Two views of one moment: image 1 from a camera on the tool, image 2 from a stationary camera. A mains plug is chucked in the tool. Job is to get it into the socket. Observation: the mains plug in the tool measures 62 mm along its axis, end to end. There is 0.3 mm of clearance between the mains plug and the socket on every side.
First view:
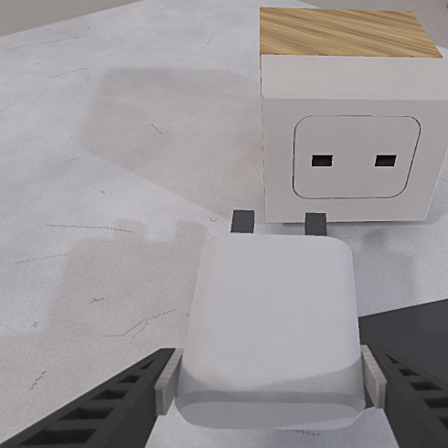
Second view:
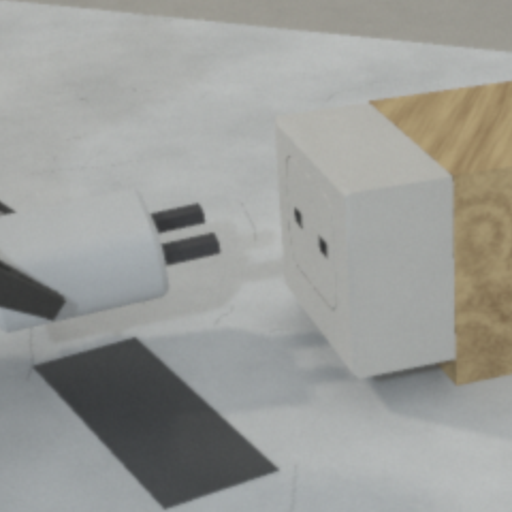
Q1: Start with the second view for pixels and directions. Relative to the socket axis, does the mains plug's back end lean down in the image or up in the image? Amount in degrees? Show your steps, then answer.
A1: Tip at (210, 227)
50 mm back along its center line: (31, 267)
If it were straight, that would be at (30, 256)
The difference has a component of 10.3 px down in the image
At about 3.67 px/mm, that's 10.3 / 3.67 = 2.8 mm
Its back end leans asin(2.8 / 50) = 3° that way, so its tip points up in the image
Final answer: 3 degrees down
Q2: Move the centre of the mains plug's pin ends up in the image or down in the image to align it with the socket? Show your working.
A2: Tip at (210, 227), socket at (310, 232)
Gap along the axis ≈ 21.5 mm
Pushed straight in, it lands at (283, 215)
Its miss has a component of 20.8 px up in the image
Scale that way ≈ 3.58 px/mm
Offset = 20.8 / 3.58 = 5.8 mm
Final answer: Down
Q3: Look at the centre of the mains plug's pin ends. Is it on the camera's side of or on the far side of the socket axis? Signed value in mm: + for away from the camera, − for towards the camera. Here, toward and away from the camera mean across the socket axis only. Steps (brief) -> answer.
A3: The second view: tip at (210, 227), socket at (310, 232)
The first view: tip at (280, 214), socket at (354, 160)
Let g be the gap along the axis, d the offset away from the second view's camera, and s the offset downward in the second view
s ≈ -5.8 mm
In the second view it looks 27.5 mm out along the axis: 0.97 g + 0.26 d = 27.5
In the first view it looks -26.2 mm across the axis (right is positive): -1.0 d + 0.08 s = -26.2
Solving: g = 21.5 mm, d = 25.7 mm
Final answer: 25.7
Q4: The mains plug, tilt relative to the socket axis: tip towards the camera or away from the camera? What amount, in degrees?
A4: 5 degrees towards
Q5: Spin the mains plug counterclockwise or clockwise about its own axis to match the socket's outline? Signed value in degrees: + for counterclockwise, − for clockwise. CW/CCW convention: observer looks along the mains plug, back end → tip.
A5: 1
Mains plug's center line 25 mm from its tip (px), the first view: (277, 280)
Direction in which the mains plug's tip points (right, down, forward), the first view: [-0.01, -0.79, 0.62]
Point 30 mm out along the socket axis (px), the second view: (202, 250)
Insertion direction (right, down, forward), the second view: [0.92, -0.17, 0.35]
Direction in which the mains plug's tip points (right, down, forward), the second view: [0.94, -0.23, 0.25]
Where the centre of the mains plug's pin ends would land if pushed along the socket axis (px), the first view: (278, 173)
